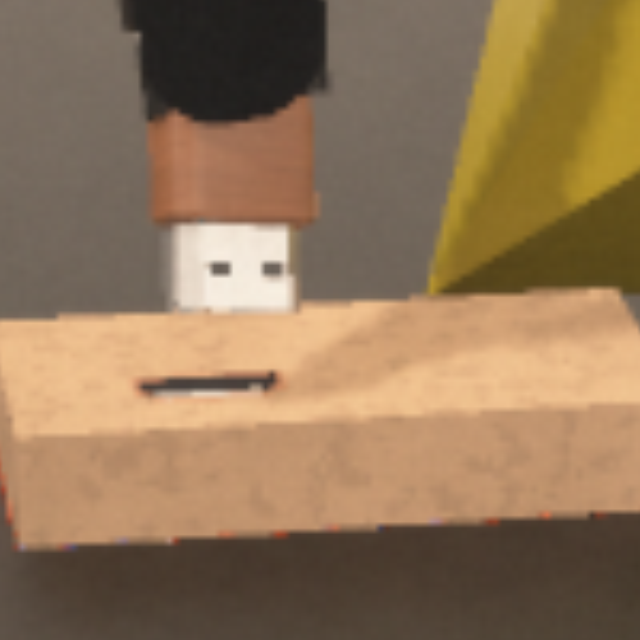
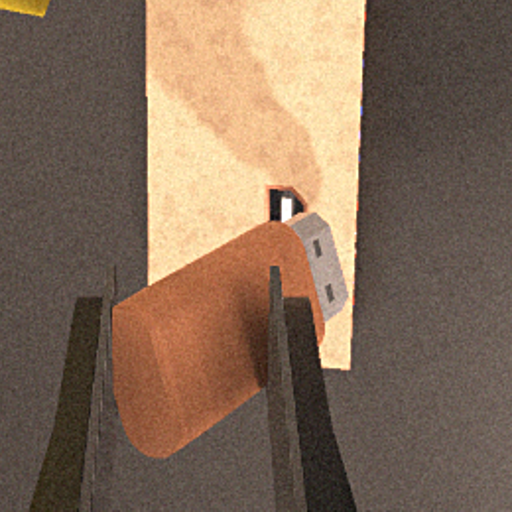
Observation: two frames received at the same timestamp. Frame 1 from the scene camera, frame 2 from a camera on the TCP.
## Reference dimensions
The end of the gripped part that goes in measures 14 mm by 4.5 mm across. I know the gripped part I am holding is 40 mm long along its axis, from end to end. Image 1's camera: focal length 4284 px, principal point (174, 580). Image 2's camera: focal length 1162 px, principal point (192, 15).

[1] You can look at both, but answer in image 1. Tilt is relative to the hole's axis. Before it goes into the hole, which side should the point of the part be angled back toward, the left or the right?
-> It should be angled back toward the left.
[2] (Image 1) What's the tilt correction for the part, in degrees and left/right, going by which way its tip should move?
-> 2° left
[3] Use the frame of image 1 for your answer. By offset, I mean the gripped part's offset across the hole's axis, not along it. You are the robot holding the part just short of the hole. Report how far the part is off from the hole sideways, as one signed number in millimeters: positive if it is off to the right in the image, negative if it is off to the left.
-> +2.8 mm
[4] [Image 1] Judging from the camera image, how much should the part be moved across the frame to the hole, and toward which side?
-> 2.8 mm toward the left
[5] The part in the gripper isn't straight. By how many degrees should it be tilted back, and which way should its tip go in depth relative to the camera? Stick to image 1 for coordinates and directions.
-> 29°, tip away from the camera
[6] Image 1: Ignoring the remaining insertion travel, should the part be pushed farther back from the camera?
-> Yes.
